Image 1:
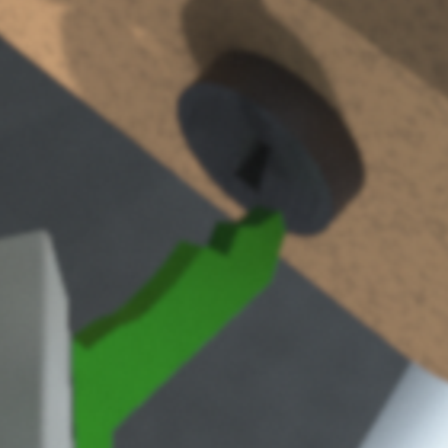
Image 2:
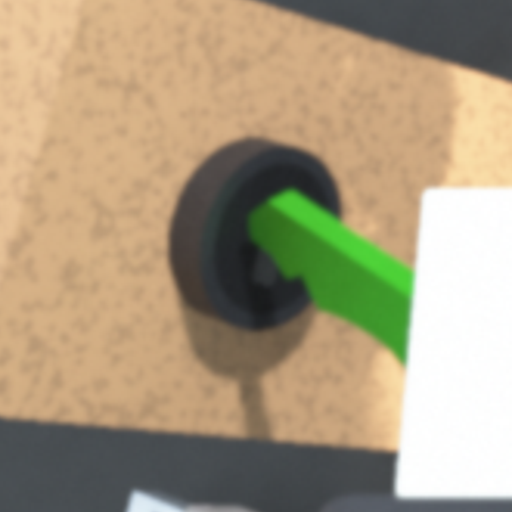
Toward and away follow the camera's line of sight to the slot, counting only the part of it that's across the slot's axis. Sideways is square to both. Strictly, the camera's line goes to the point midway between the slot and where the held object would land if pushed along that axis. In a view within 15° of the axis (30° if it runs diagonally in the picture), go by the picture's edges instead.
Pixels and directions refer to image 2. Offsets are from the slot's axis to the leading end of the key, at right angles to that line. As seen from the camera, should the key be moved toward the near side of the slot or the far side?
far
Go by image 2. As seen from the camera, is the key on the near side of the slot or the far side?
near
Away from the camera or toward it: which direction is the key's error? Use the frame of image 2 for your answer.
Toward the camera.
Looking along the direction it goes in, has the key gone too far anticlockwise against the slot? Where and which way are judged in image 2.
Yes
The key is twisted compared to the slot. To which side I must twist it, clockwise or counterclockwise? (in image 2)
Clockwise
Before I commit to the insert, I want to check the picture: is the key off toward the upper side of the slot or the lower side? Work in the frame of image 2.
It's off toward the upper side in the picture.
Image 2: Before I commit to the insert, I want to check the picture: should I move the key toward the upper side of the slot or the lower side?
Move it toward the lower side in the picture.
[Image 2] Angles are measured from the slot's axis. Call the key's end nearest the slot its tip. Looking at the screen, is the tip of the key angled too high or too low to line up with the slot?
Too high
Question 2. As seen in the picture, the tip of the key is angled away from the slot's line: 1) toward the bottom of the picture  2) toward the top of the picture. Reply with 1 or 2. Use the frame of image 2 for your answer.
2
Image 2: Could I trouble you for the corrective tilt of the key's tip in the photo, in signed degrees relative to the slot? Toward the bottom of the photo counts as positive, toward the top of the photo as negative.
+12°
